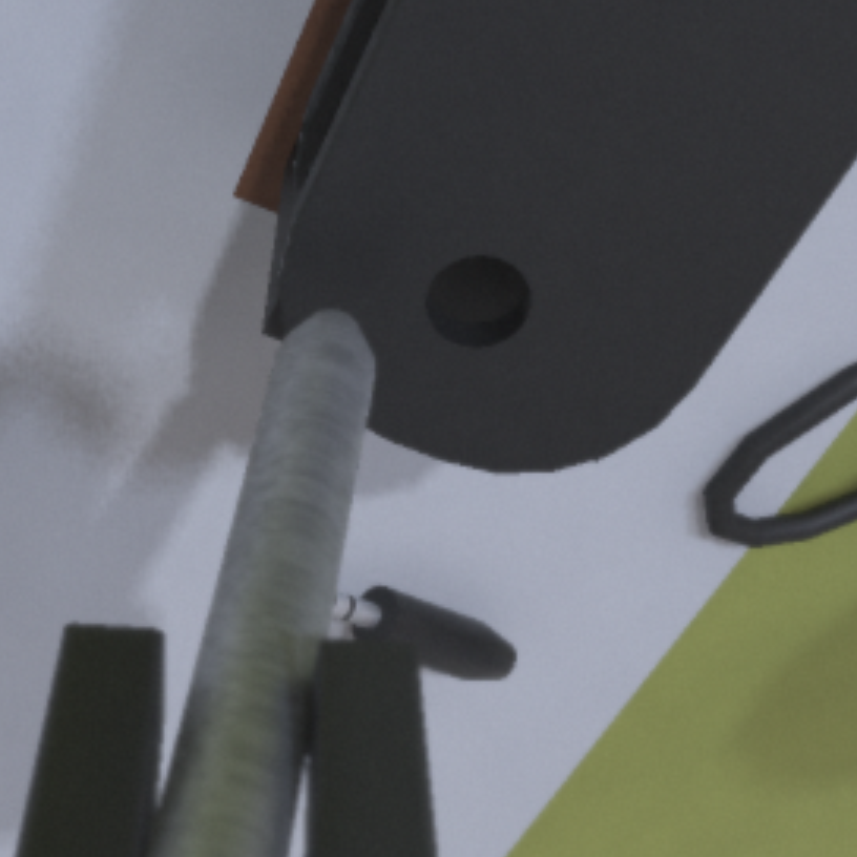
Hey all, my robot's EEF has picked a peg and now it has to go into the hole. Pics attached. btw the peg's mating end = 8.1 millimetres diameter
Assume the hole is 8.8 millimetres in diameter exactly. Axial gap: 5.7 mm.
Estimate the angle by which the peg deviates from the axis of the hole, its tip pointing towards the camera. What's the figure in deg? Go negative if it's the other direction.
0

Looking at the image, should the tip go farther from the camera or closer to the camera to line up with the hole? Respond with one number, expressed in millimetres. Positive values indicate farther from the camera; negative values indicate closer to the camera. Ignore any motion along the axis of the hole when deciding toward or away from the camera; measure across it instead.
0

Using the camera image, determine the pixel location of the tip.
(332, 333)

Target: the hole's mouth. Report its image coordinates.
(478, 302)

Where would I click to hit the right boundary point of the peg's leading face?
(360, 335)

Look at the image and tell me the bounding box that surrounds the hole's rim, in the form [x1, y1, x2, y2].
[425, 255, 531, 347]

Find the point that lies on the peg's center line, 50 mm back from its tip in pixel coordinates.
(233, 785)

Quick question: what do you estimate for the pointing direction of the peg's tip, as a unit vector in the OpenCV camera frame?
[0.15, -0.70, 0.70]

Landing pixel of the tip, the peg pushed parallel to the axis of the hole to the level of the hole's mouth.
(335, 296)

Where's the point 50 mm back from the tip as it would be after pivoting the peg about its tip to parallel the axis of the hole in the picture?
(294, 791)

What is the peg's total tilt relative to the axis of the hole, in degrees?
4°
